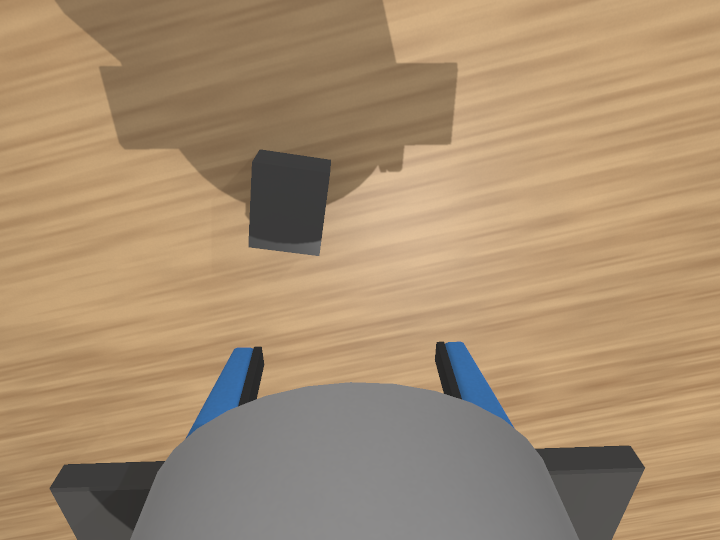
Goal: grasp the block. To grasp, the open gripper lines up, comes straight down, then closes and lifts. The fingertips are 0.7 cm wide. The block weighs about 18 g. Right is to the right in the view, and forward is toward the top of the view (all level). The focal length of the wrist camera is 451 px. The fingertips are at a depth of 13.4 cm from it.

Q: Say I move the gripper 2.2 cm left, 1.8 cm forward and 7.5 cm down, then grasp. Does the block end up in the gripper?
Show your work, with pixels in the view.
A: Open fingertips: (233, 204) and (354, 202)
Their height above the table: 0.7 cm
Way in: clear.
The fingers overlap it by 1.1 cm from their tips.
Width at the pads: 3.0 cm
Once gripped, the pads press on it about 10° from head-on.
Weight: about 18 g
Center of mass: (289, 203), 0.1 cm horizontally from the middle of where it's gripped
The pads can hold that.
Answer: Yes.
